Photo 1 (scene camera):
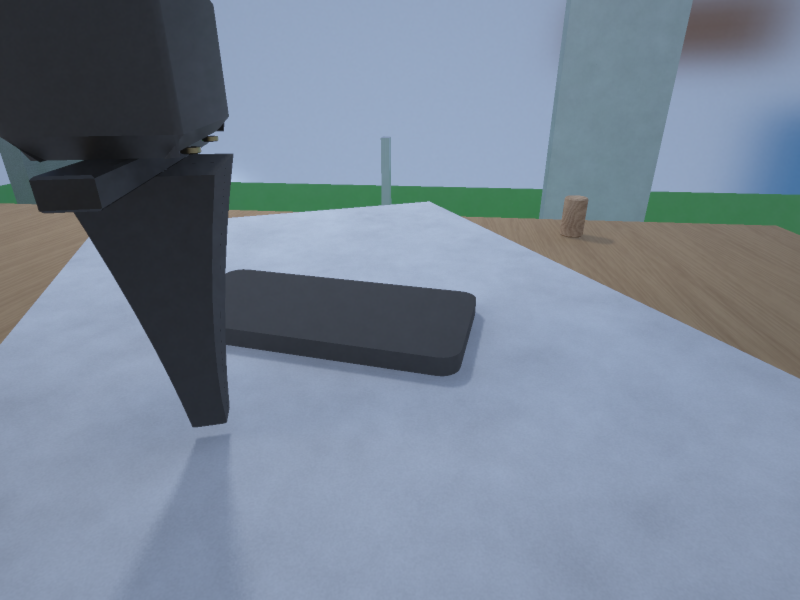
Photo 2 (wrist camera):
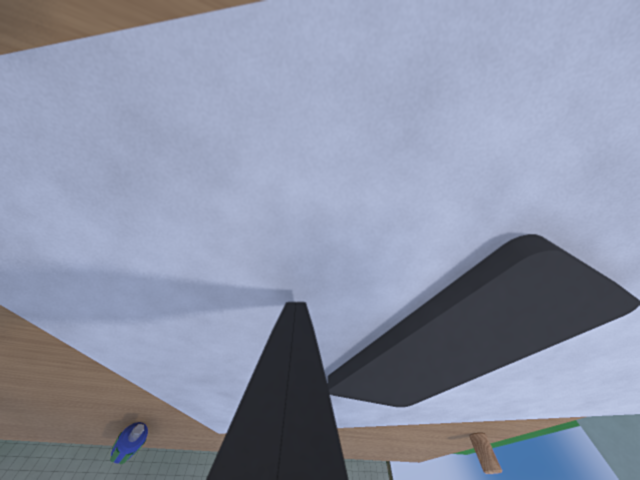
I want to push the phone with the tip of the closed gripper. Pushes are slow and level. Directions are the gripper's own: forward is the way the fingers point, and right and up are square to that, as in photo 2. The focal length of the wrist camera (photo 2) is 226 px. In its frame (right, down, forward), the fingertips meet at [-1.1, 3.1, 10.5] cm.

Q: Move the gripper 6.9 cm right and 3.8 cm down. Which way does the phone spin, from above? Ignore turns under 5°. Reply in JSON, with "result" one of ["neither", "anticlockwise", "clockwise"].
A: {"result": "neither"}

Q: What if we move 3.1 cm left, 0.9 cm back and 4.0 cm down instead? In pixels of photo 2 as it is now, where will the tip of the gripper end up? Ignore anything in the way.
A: [242, 365]
